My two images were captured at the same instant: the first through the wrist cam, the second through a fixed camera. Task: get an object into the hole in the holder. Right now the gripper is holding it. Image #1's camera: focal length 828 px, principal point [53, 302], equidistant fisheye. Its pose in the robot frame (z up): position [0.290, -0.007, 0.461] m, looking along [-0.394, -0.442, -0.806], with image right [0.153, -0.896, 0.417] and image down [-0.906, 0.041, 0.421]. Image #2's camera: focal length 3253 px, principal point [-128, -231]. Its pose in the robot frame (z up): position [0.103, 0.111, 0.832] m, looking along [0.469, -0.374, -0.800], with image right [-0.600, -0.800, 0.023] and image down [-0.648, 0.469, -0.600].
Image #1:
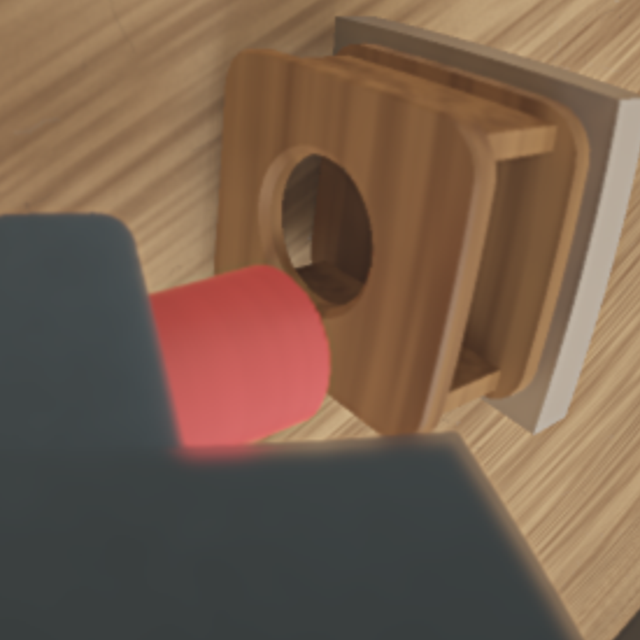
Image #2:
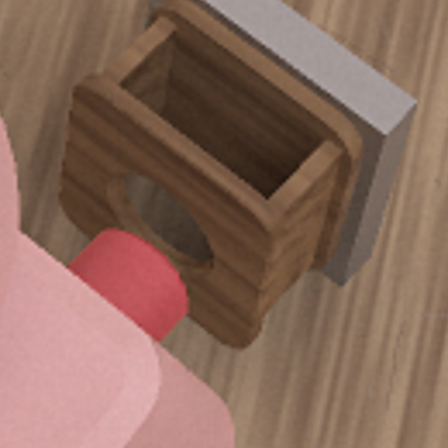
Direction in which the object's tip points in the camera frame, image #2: [0.66, -0.58, 0.47]
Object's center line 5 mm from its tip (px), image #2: [125, 291]
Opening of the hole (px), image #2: [159, 225]
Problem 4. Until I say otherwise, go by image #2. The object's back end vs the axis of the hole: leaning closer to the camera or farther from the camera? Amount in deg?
Closer, 1°
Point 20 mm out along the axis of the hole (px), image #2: [75, 311]
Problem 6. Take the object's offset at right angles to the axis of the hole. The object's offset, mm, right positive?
3 mm
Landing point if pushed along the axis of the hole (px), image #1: [363, 317]
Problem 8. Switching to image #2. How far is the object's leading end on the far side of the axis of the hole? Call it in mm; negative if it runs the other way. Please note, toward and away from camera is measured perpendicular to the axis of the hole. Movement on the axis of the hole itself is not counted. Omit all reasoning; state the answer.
-12
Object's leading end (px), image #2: [146, 269]
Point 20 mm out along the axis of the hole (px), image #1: [171, 264]
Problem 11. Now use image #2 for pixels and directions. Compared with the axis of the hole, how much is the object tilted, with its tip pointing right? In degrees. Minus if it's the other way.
-1
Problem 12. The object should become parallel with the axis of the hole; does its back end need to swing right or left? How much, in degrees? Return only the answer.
Left, 1°
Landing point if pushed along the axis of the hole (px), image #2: [198, 216]
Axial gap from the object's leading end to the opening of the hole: 12 mm
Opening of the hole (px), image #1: [311, 233]
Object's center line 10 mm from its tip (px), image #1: [205, 367]
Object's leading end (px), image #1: [282, 342]
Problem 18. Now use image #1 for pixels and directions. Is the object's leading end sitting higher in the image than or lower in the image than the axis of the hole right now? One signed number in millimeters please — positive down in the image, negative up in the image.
11
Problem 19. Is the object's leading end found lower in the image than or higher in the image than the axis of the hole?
Lower
